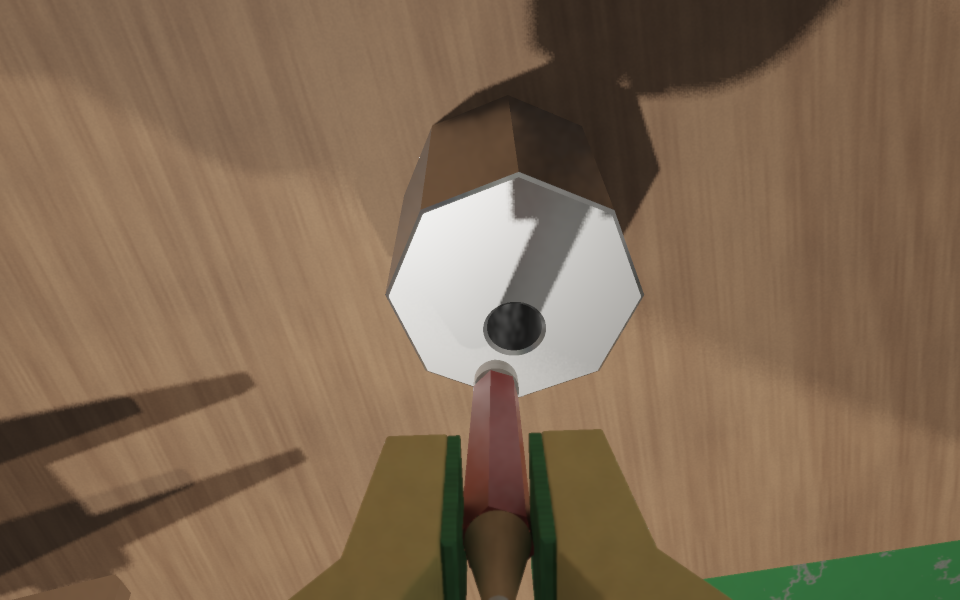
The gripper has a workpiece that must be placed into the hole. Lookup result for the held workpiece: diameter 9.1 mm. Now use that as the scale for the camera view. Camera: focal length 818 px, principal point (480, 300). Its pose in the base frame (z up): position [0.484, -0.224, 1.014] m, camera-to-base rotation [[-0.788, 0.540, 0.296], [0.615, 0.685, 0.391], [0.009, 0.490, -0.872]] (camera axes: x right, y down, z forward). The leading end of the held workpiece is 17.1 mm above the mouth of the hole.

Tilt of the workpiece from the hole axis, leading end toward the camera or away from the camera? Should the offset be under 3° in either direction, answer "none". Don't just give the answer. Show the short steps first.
If it were straight, the workpiece would be seen about 35° from end-on
It's seen about 14° from end-on
Its back end leans 35 - 14 = 21° toward the camera, so its leading end points away from the camera
=> away
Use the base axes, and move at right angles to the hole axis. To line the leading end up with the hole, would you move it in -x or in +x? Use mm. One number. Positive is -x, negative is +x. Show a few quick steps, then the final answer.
Move right ≈ 4.8 mm, along [-0.83, 0.56, 0.00]
Move away from the camera ≈ -1.6 mm, along [0.56, 0.83, 0.00]
x: 4.8 × -0.83 + -1.6 × 0.56 = -4.9 mm
=> 4.9
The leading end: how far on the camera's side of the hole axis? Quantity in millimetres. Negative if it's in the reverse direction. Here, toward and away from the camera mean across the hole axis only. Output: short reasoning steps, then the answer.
Leading end at (495, 380), hole at (514, 329)
Gap along the axis ≈ 17.1 mm
Pushed straight in, it lands at (493, 336)
Its miss has a component of 6.0 px away from the camera
Scale that way ≈ 3.77 px/mm
Offset = 6.0 / 3.77 = 1.6 mm
=> -1.6
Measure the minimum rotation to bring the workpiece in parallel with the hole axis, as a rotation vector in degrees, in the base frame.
[-17, 12, 0]
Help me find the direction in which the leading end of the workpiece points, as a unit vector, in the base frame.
[0.20, 0.29, -0.93]
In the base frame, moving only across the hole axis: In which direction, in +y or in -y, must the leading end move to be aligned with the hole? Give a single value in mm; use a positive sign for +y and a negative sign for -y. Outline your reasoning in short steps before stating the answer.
Move right ≈ 4.8 mm, along [-0.83, 0.56, 0.00]
Move away from the camera ≈ -1.6 mm, along [0.56, 0.83, 0.00]
y: 4.8 × 0.56 + -1.6 × 0.83 = 1.4 mm
=> 1.4
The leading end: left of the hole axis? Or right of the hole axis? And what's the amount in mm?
left, 4.8 mm
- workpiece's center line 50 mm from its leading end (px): (496, 463)
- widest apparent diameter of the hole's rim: 55 px
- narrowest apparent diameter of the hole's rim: 47 px
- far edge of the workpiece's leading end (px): (497, 396)
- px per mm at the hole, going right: 4.4
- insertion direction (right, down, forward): [-0.01, -0.49, 0.87]
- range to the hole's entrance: 18.5 cm
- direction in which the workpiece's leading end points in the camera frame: [0.02, -0.15, 0.99]
